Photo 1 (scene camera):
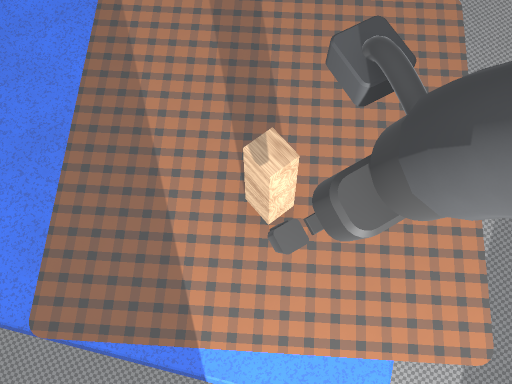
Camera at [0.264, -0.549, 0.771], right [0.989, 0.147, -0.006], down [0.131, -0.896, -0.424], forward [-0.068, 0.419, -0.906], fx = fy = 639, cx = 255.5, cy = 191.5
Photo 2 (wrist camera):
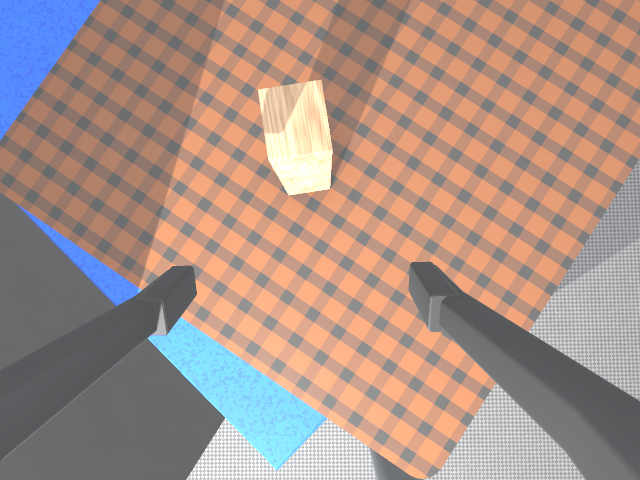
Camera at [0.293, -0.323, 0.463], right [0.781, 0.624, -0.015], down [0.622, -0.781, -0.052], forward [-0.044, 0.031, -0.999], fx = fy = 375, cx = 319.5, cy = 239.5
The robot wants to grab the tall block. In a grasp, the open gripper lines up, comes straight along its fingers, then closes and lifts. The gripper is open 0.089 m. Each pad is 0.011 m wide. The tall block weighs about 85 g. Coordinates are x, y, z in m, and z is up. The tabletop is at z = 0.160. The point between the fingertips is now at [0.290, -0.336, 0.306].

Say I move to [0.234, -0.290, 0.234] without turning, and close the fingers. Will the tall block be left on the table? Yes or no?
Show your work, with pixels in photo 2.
Open fingertips: [214, 160] and [357, 157]
Their height above the table: 0.074 m
Way in: clear.
The fingers overlap it by 0.037 m from their tips.
Width at the pads: 0.035 m
Once gripped, the pads press on it head-on.
Weight: about 85 g
Center of mass: [301, 149]
The pads can hold that.
Answer: No

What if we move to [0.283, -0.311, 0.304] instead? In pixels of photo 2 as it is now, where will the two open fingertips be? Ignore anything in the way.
[223, 224] and [431, 221]

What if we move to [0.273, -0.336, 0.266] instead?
[198, 256] and [366, 253]
